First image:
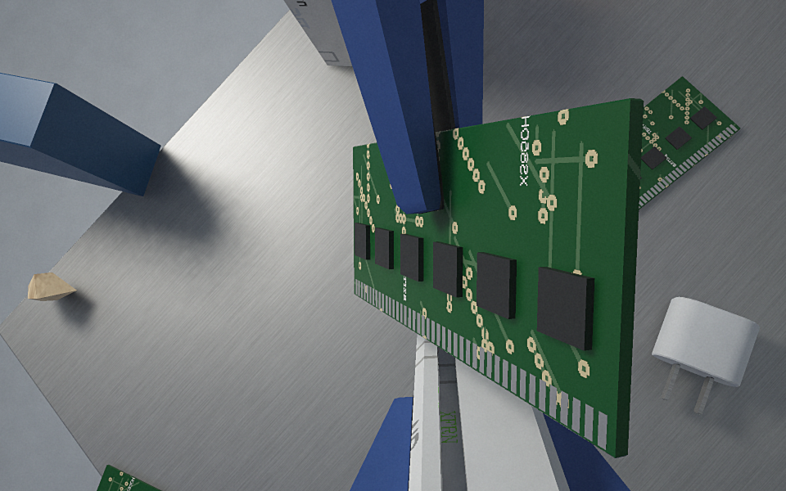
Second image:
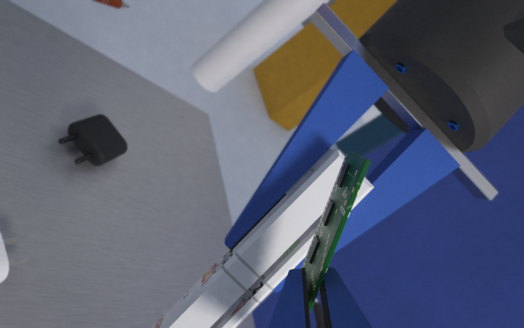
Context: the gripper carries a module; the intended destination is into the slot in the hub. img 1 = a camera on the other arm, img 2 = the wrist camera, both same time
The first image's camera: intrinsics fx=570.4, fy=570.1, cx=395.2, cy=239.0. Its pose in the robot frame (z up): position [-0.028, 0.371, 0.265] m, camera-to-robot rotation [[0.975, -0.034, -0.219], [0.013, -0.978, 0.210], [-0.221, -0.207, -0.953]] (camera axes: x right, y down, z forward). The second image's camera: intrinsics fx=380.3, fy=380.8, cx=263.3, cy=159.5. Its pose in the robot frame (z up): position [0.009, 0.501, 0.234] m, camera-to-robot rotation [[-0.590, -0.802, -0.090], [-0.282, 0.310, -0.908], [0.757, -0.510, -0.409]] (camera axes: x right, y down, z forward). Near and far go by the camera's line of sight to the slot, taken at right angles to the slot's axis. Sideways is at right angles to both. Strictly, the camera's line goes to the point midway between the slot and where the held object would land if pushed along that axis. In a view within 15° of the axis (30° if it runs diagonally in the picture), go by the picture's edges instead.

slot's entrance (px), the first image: (447, 369)
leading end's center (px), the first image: (434, 342)
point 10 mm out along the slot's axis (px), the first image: (443, 323)
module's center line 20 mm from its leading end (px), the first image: (435, 223)
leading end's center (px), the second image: (308, 255)
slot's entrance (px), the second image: (273, 269)
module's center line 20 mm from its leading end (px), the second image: (311, 275)
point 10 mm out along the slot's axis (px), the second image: (275, 278)
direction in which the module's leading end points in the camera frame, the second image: [0.07, -0.09, 0.99]
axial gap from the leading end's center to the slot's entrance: 13.2 mm
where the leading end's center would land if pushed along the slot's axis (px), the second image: (301, 246)
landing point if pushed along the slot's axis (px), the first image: (440, 412)
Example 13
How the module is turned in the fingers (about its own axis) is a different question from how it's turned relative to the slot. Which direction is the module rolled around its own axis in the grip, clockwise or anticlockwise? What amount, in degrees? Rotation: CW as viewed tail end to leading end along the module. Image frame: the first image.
24° clockwise
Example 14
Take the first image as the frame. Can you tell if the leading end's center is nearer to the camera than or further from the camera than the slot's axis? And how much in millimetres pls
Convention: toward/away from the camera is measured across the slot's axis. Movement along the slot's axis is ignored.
15.5 mm nearer
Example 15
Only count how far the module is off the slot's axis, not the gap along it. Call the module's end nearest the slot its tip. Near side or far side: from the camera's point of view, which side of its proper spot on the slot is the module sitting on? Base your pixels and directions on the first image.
Near side
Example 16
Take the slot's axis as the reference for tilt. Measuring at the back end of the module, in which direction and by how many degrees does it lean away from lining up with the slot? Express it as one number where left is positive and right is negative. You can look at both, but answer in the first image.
-5°
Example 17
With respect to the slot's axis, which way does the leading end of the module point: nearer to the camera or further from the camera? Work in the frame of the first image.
nearer
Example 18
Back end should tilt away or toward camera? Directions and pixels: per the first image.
toward
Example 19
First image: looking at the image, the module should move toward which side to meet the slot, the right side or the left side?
the right side
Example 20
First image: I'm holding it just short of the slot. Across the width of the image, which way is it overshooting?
To the left.
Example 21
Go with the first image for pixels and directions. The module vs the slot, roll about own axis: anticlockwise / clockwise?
anticlockwise
